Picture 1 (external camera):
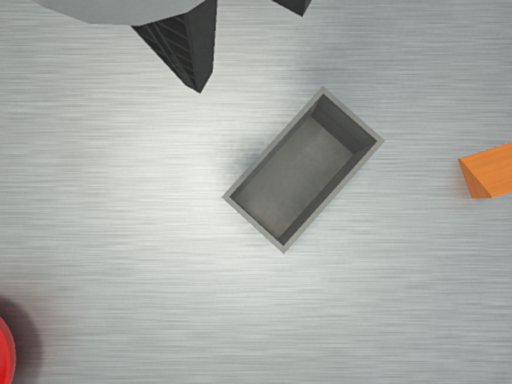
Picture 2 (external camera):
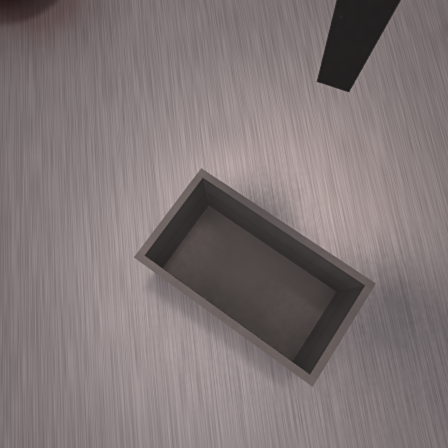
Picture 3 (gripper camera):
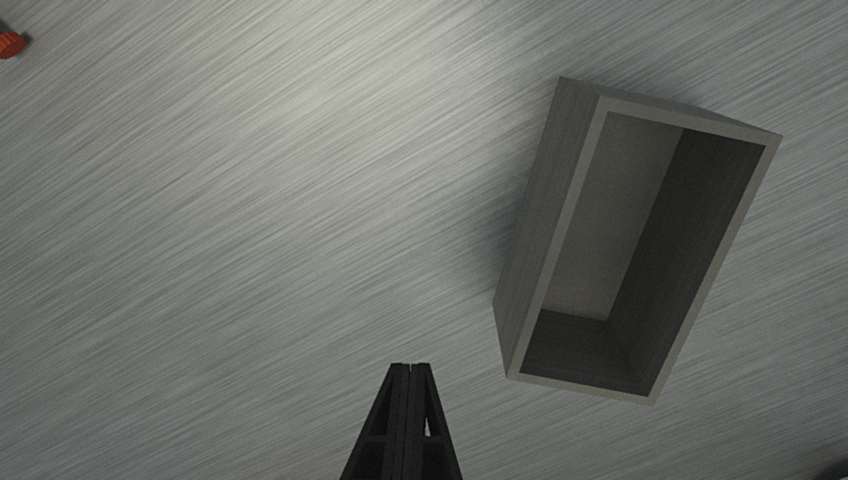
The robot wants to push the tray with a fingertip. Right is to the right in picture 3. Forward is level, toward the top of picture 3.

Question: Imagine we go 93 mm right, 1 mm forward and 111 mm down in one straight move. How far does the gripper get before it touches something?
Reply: About 137 mm
